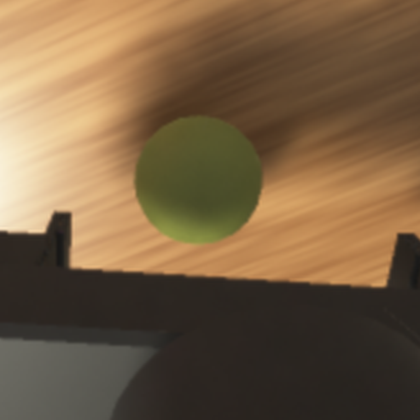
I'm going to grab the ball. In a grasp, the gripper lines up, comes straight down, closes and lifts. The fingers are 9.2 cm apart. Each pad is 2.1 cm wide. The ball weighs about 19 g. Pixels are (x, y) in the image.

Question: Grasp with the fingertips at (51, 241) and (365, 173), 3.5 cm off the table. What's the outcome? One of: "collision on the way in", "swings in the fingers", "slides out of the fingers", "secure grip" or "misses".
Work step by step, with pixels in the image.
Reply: Way in: clear.
The fingers overlap it by 0.5 cm from their tips.
They meet a corner or a slope.
That's too steep for friction to hold.
Answer: slides out of the fingers
